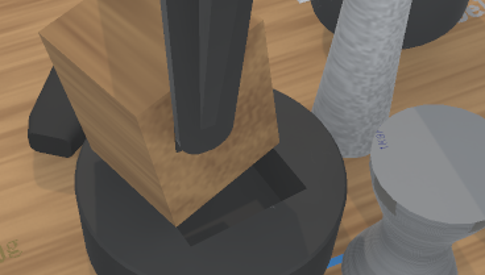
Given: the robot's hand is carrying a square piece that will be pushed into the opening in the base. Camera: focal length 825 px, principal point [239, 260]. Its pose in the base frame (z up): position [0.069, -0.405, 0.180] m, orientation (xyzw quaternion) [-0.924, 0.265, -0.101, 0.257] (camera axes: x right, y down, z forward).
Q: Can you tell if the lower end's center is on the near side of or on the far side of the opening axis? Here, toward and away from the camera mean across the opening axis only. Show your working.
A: Lower end at [184, 145], opening at [213, 169]
Gap along the axis ≈ 5.8 mm
Pushed straight in, it lands at [184, 161]
Its miss has a component of 7.9 px to the far side
Scale that way ≈ 3.23 px/mm
Offset = 7.9 / 3.23 = 2.4 mm
Answer: far side
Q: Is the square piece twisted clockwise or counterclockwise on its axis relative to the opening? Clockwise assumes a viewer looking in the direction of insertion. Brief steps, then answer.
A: Across its lower end, its midline runs from [132, 186] to [234, 106]
Matched to the opening, that would run from [126, 180] to [240, 112]
So it's rolled about 9° counterclockwise
Answer: counterclockwise
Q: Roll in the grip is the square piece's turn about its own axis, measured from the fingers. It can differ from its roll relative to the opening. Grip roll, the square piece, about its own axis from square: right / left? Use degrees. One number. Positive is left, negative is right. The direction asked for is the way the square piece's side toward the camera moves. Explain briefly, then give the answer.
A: Across its lower end, its midline runs from [132, 186] to [234, 106]
Square in the fingers, that would run from [123, 175] to [244, 117]
So it's rolled about 15° right
Answer: -15
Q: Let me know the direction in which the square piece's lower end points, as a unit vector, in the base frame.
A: [0.17, -0.06, -0.98]
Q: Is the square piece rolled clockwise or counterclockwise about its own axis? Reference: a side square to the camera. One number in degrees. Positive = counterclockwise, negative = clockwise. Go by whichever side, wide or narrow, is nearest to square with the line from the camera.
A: 27
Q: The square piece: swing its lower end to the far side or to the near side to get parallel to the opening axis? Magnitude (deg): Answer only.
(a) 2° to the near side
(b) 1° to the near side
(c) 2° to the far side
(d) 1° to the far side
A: a
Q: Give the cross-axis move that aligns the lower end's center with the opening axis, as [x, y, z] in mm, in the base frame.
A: [4.8, -5.9, 0.0]
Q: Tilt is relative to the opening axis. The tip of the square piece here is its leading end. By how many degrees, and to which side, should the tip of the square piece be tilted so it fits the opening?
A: 10° to the left
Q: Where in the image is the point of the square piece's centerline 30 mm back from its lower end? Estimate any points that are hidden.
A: [158, 58]
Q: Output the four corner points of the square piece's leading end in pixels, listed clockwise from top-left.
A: [91, 149], [191, 73], [279, 142], [176, 227]
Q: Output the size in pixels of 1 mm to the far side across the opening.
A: 3.2
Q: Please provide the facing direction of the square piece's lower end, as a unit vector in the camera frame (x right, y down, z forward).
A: [0.12, 0.49, 0.87]
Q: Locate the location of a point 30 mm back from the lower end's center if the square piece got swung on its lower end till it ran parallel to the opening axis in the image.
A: [183, 52]
